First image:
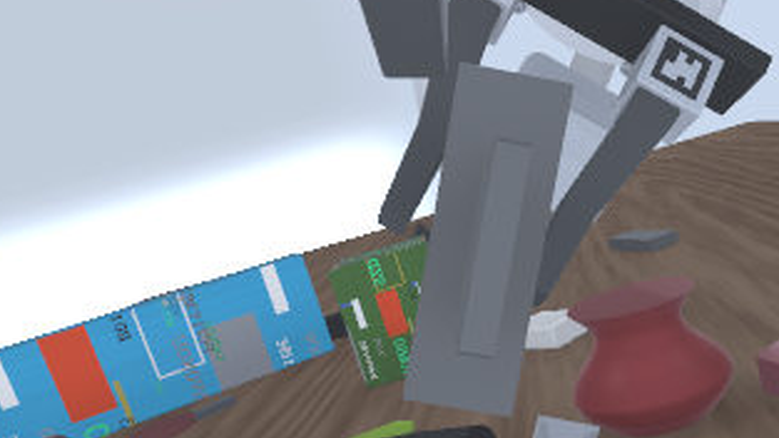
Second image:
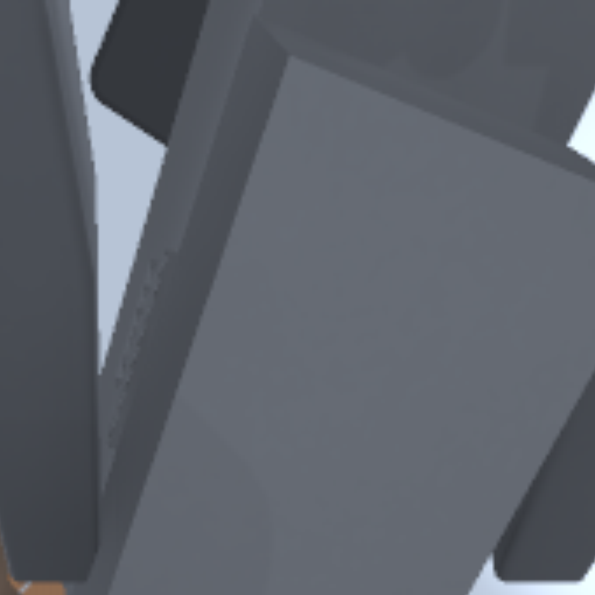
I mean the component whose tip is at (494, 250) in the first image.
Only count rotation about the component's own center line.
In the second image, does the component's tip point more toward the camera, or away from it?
Away

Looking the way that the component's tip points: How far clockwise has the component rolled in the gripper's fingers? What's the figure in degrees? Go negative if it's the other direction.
18

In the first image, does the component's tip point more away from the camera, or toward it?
Toward
